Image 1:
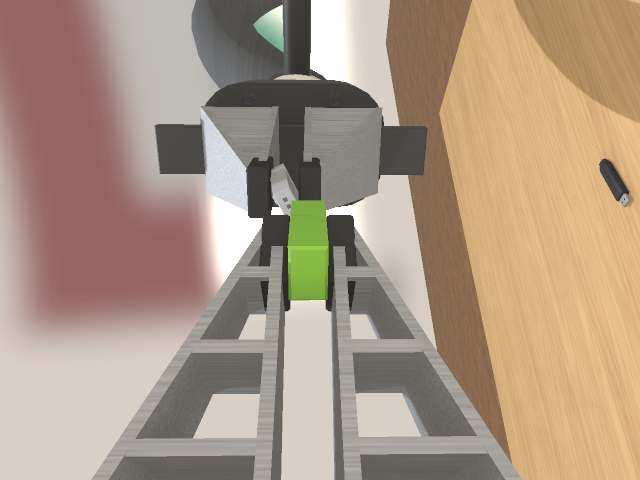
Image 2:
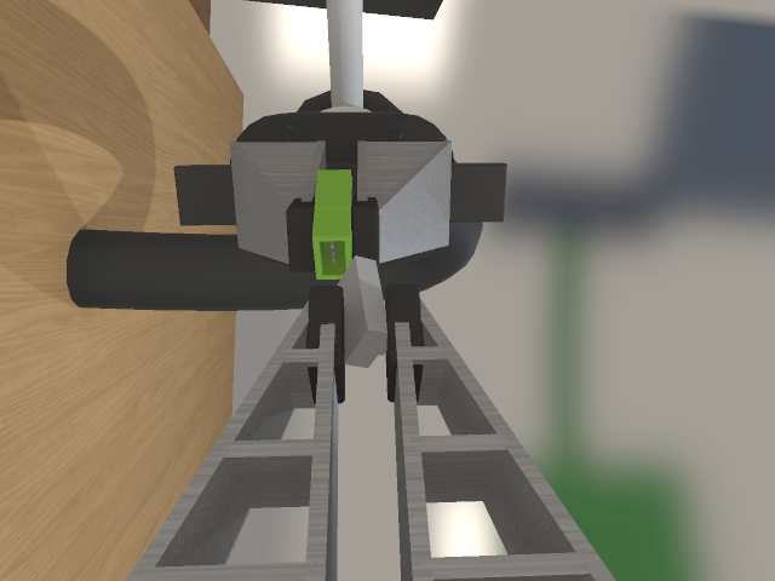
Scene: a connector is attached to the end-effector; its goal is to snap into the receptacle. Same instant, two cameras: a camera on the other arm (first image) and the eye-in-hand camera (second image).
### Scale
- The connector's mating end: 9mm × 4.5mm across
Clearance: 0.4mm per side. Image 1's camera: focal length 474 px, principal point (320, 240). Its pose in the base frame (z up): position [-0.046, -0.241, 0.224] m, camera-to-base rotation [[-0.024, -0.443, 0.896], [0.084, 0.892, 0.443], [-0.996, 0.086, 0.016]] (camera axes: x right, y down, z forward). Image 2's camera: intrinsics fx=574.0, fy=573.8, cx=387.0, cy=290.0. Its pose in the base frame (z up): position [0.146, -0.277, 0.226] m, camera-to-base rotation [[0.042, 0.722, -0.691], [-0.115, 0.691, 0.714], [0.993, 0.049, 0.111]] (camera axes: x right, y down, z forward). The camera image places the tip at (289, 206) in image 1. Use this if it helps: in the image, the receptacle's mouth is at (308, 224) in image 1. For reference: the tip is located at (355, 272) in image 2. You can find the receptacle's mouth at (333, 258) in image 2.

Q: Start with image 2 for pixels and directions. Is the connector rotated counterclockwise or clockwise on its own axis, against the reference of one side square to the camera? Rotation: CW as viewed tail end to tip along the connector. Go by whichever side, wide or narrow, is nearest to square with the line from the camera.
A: clockwise

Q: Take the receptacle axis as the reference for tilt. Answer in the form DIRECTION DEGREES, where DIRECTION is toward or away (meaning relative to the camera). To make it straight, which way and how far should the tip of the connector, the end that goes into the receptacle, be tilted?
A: away 2

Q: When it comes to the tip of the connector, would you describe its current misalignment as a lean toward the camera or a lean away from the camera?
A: Toward

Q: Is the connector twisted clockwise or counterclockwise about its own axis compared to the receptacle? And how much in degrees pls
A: clockwise, 26°

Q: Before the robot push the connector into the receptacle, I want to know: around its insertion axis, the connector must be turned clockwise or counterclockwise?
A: Counterclockwise

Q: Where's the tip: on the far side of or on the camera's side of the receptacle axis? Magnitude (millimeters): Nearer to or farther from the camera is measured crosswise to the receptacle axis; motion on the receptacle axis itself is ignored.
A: camera's side, 2.3 mm

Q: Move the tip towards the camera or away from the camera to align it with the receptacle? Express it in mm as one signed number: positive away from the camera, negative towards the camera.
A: 2.3

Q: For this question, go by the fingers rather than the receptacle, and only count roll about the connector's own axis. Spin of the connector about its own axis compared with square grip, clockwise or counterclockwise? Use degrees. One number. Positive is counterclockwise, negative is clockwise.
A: -26

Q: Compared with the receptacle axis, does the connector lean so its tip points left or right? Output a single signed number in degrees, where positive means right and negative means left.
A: -7

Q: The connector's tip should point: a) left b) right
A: b

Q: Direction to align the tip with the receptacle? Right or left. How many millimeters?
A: left, 4.7 mm

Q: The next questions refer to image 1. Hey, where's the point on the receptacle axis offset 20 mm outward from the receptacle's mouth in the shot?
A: (308, 194)

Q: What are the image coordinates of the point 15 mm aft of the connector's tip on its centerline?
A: (284, 187)

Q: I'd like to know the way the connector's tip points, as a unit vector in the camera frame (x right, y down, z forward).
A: [0.14, 0.41, -0.90]

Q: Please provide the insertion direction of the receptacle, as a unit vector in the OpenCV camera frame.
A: [0.02, 0.44, -0.90]

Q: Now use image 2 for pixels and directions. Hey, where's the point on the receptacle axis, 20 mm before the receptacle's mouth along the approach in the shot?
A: (330, 332)

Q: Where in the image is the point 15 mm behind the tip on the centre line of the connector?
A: (365, 330)

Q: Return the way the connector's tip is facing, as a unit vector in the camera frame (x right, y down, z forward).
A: [-0.15, -0.74, 0.66]

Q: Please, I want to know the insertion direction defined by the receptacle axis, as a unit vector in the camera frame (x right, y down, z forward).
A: [-0.04, -0.72, 0.69]

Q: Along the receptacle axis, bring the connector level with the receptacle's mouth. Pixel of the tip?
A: (355, 251)

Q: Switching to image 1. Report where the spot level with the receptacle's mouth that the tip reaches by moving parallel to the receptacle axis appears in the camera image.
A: (288, 216)
